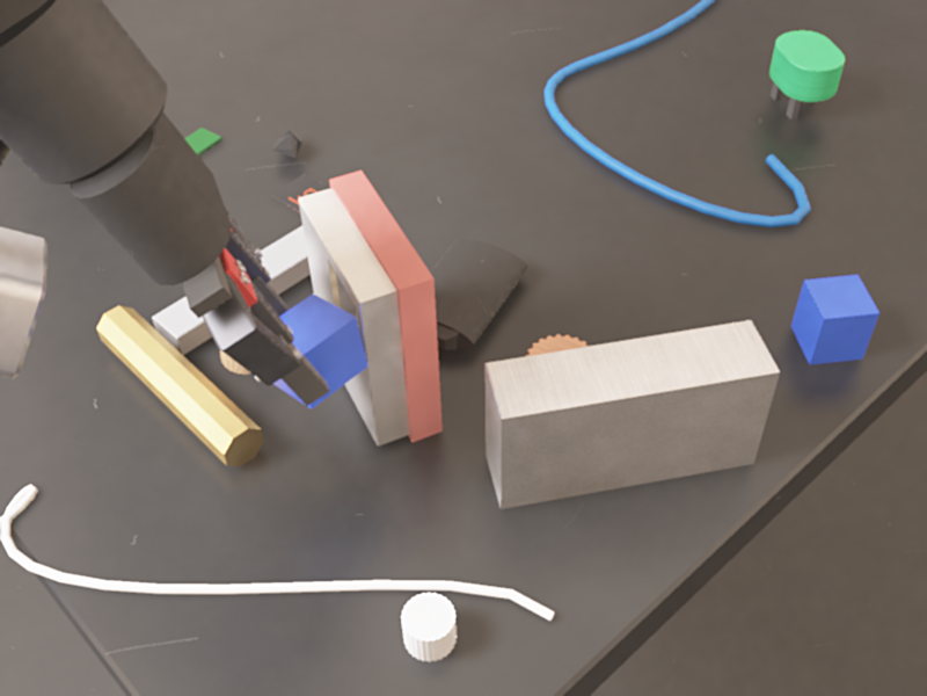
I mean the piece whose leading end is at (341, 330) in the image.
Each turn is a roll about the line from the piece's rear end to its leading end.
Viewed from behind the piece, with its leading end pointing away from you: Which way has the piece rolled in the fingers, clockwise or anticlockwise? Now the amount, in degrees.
clockwise, 1.1°
